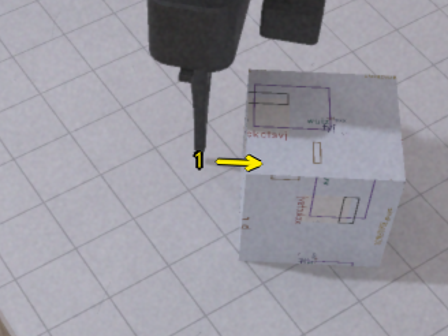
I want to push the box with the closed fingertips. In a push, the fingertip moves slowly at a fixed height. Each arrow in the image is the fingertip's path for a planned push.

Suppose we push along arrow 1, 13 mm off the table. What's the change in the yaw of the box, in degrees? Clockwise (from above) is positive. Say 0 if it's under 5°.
11

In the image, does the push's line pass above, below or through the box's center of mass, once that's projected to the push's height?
Above it
